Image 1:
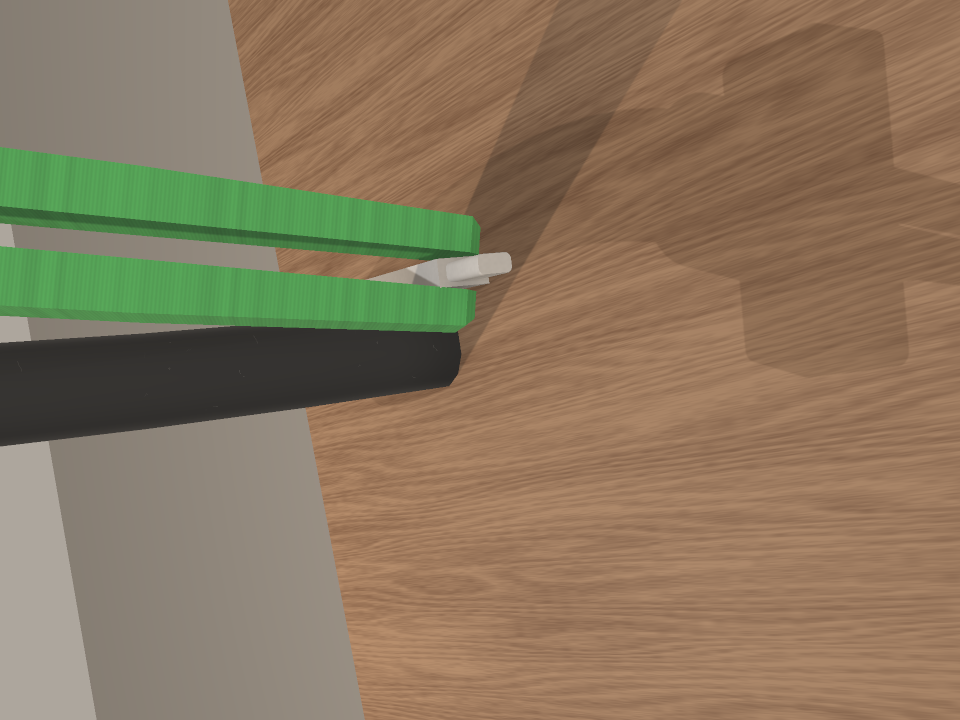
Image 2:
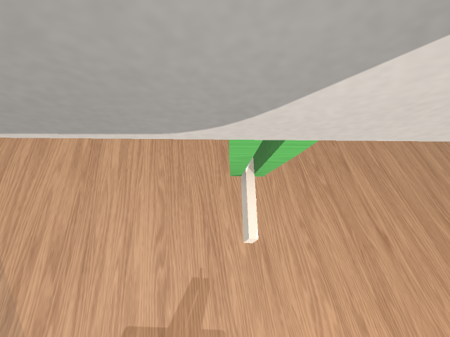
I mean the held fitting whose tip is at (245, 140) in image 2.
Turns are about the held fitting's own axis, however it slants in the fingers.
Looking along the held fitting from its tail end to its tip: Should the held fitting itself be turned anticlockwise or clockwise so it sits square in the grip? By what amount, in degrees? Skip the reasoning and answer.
11.9° anticlockwise
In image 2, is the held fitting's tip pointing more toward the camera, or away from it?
Away
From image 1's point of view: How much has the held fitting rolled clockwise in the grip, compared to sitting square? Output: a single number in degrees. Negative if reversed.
-11.9
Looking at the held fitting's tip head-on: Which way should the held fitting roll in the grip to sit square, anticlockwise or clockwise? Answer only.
Clockwise
